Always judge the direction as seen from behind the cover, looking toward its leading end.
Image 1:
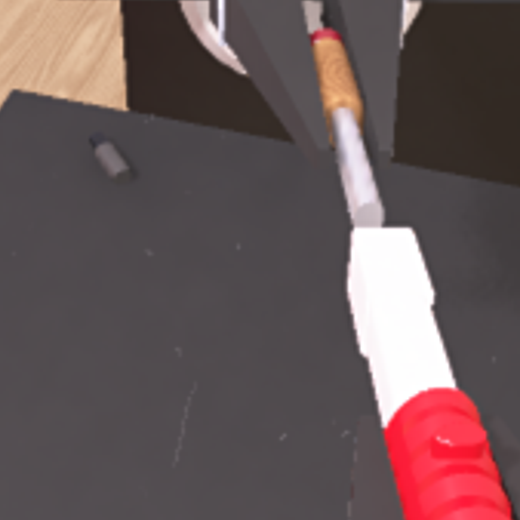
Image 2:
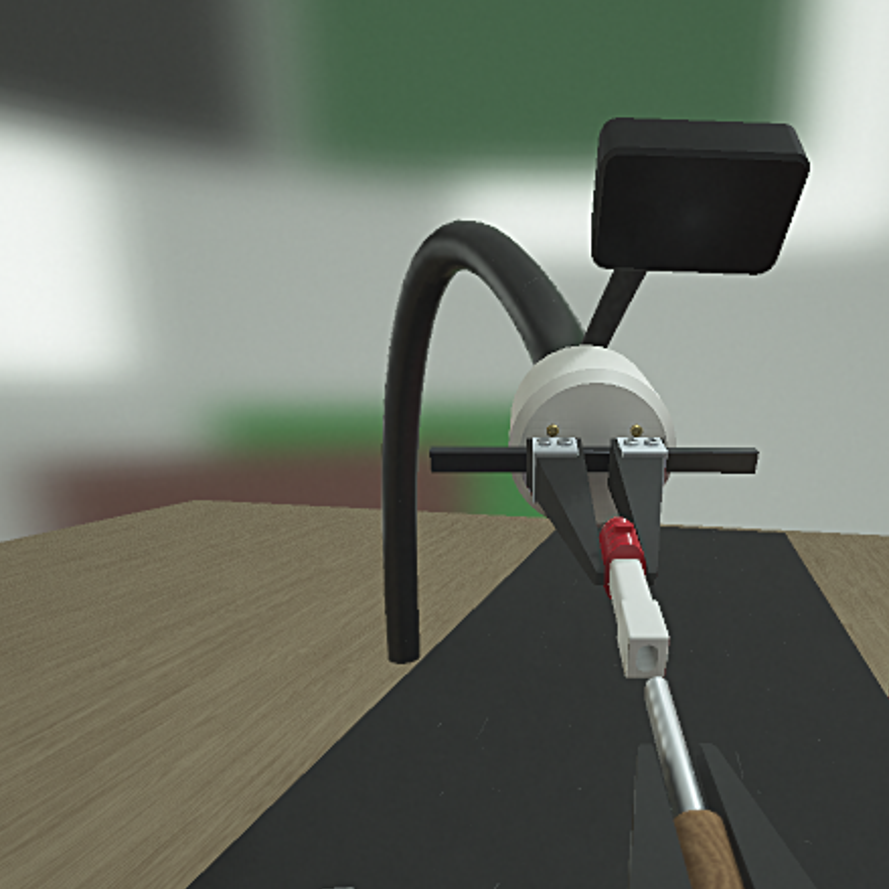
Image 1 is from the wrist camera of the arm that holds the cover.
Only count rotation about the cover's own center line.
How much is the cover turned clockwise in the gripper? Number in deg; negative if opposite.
0
